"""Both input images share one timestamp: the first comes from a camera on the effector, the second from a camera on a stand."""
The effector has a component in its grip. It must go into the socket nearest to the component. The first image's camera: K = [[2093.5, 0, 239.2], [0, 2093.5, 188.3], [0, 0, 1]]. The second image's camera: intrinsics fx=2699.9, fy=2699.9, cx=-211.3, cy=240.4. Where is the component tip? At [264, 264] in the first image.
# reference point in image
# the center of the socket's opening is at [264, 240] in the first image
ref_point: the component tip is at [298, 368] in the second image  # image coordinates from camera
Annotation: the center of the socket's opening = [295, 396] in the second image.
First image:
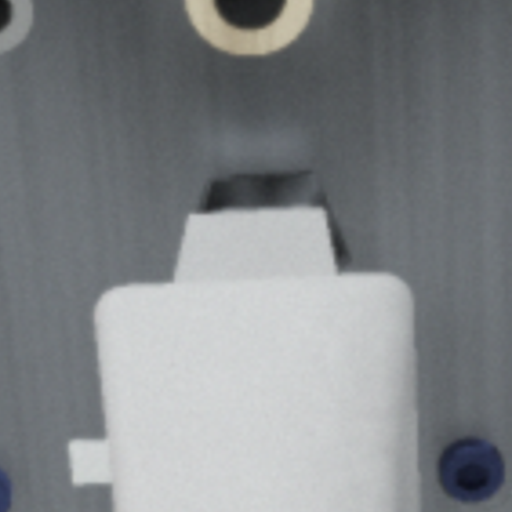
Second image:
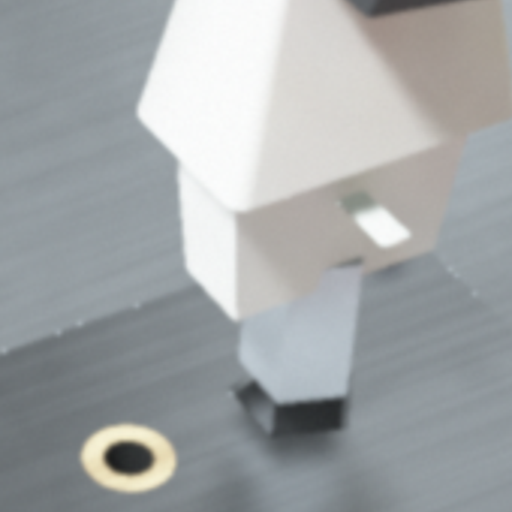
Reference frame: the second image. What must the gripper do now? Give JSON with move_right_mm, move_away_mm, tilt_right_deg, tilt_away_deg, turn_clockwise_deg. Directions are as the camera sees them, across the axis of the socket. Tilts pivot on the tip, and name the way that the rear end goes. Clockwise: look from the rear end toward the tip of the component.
{"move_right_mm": 0.0, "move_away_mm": 0.0, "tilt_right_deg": 0, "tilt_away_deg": 0, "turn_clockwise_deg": 0}
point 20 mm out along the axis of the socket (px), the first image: [266, 361]
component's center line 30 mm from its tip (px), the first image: [266, 466]
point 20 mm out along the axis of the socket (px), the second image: [309, 259]
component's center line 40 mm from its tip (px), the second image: [330, 77]
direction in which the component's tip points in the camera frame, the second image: [0.04, 0.77, 0.64]
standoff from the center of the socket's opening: 4.2 mm
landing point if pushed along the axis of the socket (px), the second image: [295, 396]
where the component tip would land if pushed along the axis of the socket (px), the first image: [264, 240]
